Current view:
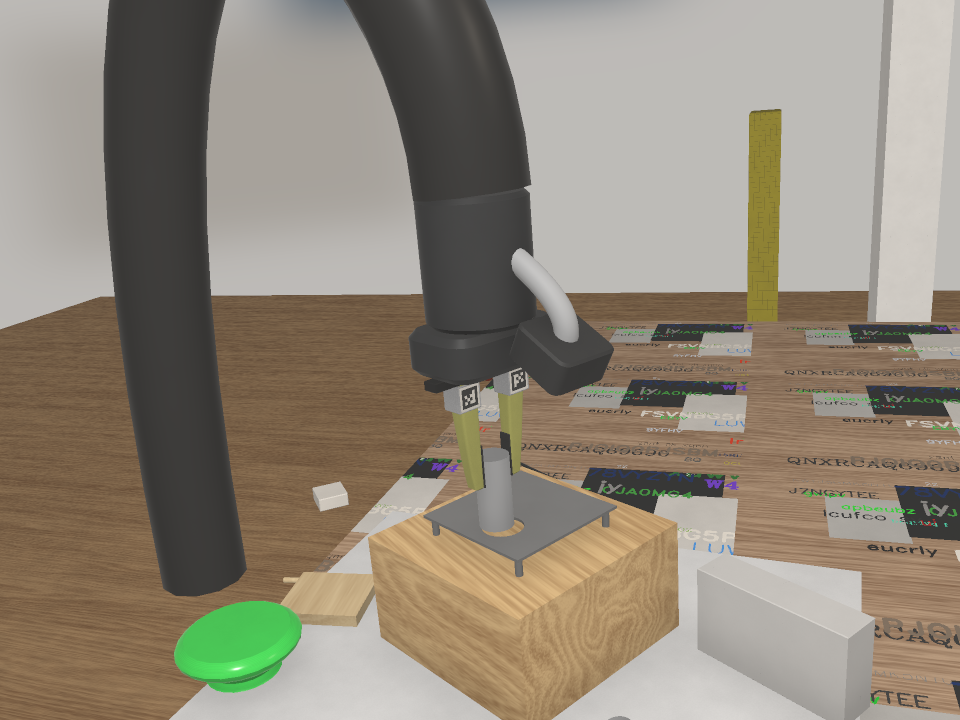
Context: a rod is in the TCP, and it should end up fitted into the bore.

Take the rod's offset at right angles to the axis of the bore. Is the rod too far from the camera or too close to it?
Too close to the camera, by 4 mm.
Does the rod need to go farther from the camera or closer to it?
Farther from the camera, by 4 mm.
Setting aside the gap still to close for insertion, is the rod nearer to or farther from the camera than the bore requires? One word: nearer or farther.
nearer
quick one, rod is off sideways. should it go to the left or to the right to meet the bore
to the right
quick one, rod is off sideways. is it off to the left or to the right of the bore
to the left
